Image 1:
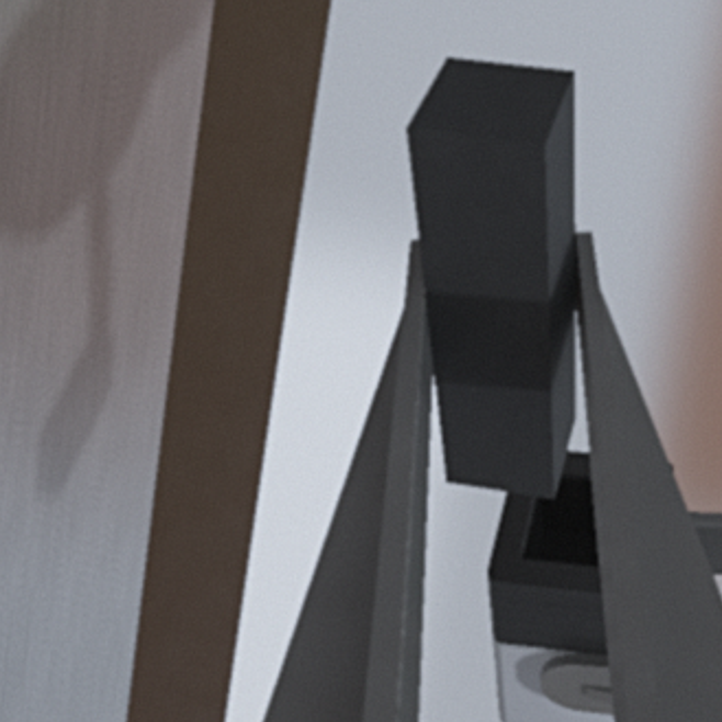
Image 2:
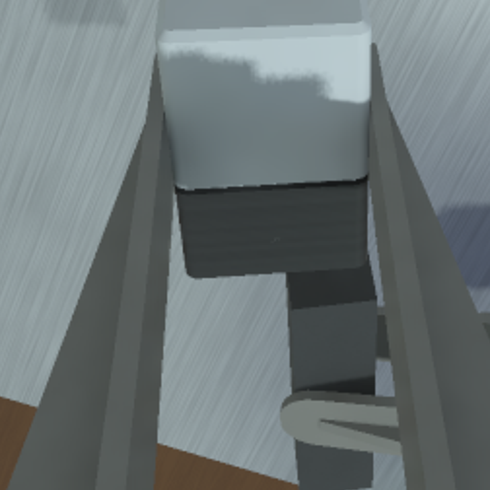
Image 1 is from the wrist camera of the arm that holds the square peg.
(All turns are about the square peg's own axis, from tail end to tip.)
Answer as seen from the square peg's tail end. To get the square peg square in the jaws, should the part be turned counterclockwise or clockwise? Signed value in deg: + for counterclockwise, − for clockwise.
15

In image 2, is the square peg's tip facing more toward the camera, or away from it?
toward
